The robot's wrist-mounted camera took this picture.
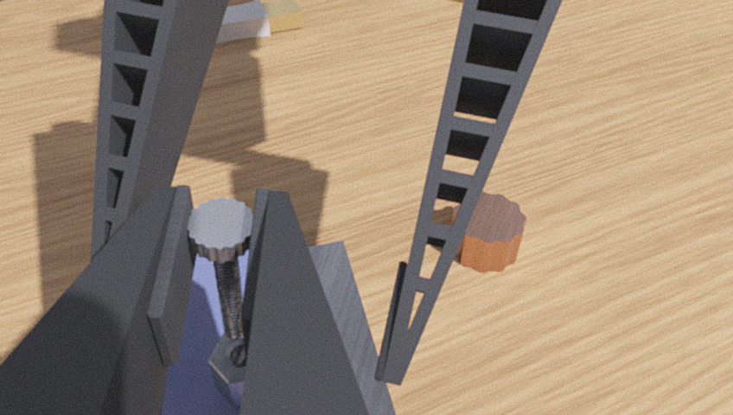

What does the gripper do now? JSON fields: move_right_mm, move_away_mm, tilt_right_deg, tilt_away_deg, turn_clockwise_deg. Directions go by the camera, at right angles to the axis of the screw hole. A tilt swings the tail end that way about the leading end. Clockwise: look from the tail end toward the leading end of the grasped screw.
{"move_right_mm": 0.5, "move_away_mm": -4.3, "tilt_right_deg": -3, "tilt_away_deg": 5, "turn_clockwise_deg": 0}

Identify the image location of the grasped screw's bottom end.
(234, 330)

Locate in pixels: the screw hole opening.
(242, 353)

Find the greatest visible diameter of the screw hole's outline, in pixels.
28 px

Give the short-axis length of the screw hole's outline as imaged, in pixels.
22 px

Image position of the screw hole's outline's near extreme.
(245, 364)

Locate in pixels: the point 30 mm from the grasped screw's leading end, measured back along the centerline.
(224, 248)

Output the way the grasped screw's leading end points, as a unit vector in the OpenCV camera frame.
[-0.09, 0.66, 0.75]

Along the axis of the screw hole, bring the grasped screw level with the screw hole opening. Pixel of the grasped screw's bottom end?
(236, 338)
